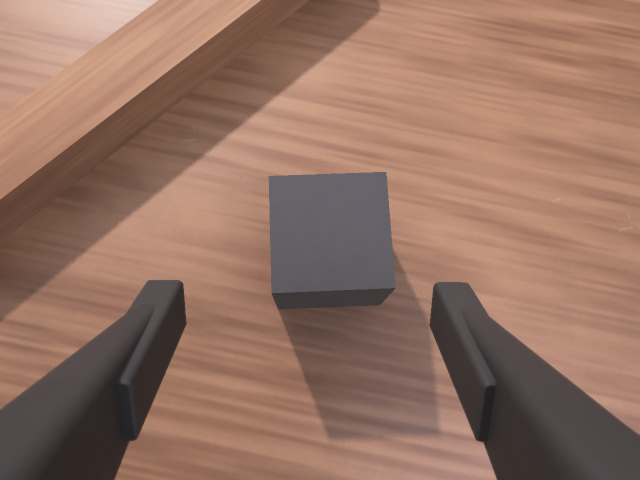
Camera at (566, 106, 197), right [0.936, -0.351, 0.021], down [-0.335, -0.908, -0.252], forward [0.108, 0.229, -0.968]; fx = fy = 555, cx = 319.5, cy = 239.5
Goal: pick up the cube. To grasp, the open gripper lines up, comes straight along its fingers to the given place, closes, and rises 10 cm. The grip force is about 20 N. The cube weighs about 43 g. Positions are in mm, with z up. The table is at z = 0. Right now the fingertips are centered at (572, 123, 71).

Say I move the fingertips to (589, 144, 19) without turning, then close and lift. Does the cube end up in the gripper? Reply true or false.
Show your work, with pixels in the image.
Open fingertips: (248, 246) and (418, 248)
Their height above the table: 19 mm
Way in: clear.
The fingers overlap it by 24 mm from their tips.
Width at the pads: 36 mm
Once gripped, the pads press on it head-on.
Weight: about 43 g
Center of mass: (328, 245)
The pads can hold that.
Answer: true
